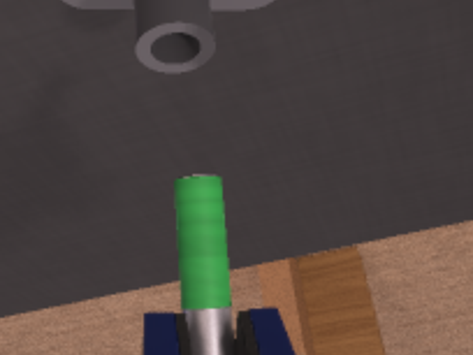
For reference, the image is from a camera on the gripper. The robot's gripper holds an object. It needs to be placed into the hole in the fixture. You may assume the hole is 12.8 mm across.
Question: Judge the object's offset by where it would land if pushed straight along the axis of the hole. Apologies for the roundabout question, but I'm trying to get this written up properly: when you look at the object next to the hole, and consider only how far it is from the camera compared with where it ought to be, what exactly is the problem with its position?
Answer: It's too far from the camera
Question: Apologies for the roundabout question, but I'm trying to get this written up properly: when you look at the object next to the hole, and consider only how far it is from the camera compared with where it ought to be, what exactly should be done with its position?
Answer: Move it closer to the camera
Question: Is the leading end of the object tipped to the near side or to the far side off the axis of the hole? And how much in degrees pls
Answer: Near side, 22.0 degrees
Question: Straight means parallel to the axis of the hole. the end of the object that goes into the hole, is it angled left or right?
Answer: right
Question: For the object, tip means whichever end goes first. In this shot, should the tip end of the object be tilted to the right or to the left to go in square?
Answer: It should be tilted to the left.
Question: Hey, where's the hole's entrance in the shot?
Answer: [175, 48]
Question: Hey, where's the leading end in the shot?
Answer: [197, 177]
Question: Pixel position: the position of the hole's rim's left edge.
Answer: [150, 51]
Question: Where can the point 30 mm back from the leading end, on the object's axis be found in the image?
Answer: [207, 326]
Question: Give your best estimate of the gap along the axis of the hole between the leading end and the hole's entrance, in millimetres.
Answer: 34.7 mm
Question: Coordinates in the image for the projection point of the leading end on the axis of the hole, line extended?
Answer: [186, 172]
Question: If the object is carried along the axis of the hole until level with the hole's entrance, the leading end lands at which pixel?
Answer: [185, 54]
